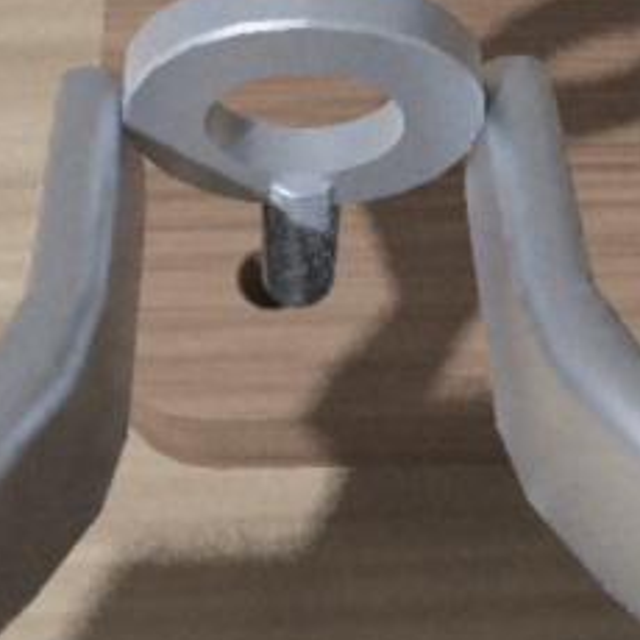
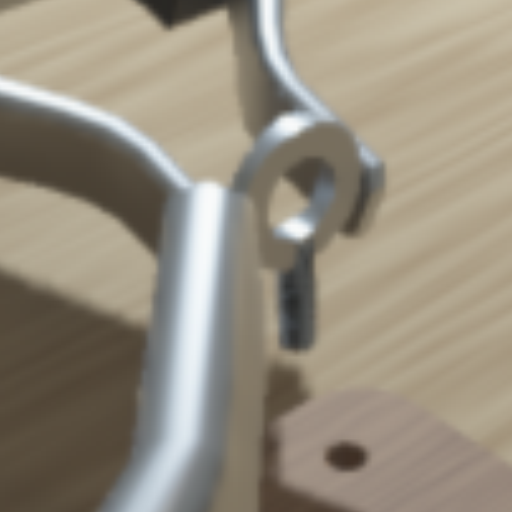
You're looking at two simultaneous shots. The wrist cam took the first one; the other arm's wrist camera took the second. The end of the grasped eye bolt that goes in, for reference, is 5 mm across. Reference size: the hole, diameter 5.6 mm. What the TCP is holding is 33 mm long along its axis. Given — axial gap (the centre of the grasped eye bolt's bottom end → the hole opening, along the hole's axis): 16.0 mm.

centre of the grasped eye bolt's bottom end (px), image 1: (299, 276)
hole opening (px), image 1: (273, 276)
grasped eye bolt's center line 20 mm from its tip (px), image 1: (303, 129)
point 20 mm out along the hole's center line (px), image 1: (264, 156)
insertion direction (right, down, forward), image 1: [0.00, 0.44, 0.90]
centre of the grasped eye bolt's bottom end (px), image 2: (297, 342)
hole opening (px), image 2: (346, 456)
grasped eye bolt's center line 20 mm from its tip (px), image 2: (294, 212)
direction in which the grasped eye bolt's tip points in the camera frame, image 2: [-0.04, 0.77, 0.63]
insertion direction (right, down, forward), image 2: [-0.05, 0.79, 0.61]
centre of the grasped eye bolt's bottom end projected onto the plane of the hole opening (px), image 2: (297, 438)
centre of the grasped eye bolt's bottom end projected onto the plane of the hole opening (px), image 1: (302, 359)
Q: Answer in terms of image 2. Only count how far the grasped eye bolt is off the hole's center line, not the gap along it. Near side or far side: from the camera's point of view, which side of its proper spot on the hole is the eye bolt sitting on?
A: Far side
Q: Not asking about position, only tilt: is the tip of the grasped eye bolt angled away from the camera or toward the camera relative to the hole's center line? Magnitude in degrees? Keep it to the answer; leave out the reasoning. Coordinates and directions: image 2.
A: 1.5° away
